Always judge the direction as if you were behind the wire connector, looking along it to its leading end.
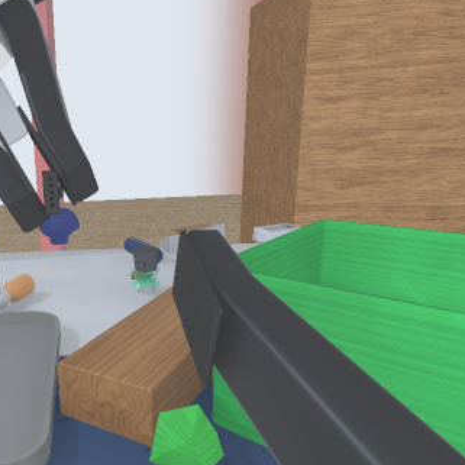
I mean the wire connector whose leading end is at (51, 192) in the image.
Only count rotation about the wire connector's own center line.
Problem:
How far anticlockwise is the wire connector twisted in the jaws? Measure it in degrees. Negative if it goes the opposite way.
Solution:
26
